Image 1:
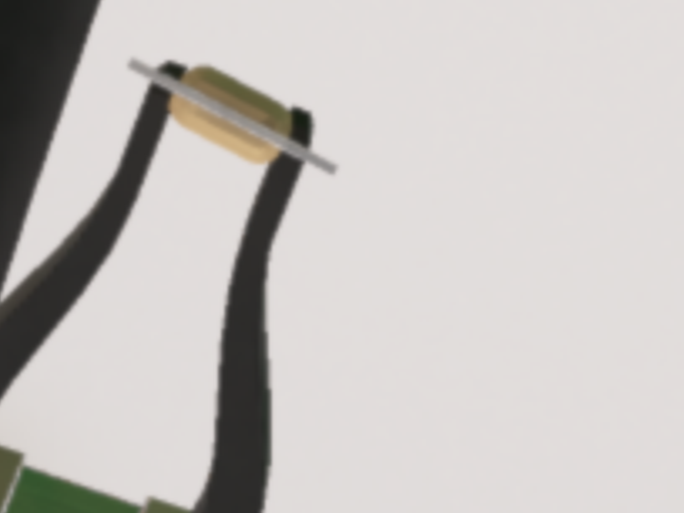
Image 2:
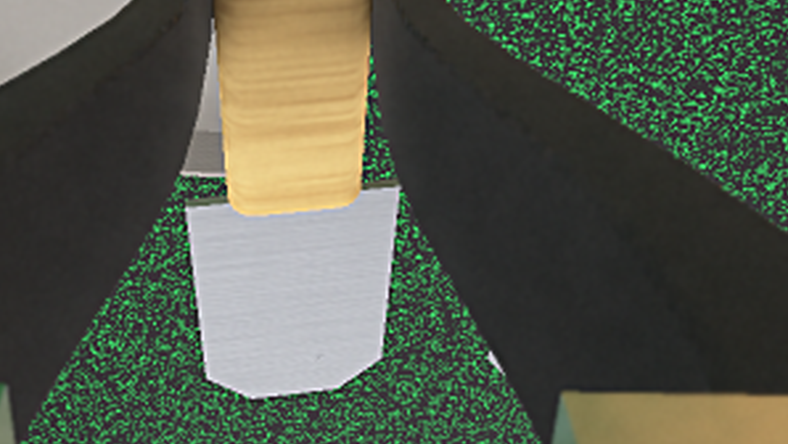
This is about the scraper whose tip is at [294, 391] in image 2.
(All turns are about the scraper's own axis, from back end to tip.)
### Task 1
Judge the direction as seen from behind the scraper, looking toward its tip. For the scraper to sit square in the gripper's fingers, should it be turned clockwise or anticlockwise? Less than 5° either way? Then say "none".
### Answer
Clockwise
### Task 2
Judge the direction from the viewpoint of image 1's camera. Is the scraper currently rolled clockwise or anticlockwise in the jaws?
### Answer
Clockwise
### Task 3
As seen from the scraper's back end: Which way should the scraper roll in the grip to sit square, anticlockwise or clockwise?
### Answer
Clockwise
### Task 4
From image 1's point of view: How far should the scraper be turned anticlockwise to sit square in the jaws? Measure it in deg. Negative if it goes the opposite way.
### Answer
7.6
